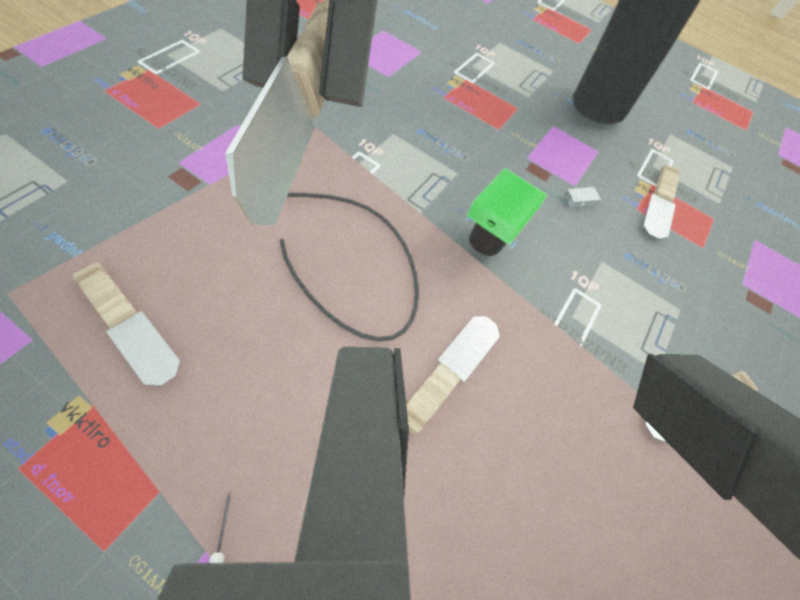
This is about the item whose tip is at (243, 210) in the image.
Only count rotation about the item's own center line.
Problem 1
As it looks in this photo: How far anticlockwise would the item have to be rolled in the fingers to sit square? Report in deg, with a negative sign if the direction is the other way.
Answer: -19
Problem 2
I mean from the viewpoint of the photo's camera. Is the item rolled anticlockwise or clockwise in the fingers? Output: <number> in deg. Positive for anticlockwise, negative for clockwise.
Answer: 19
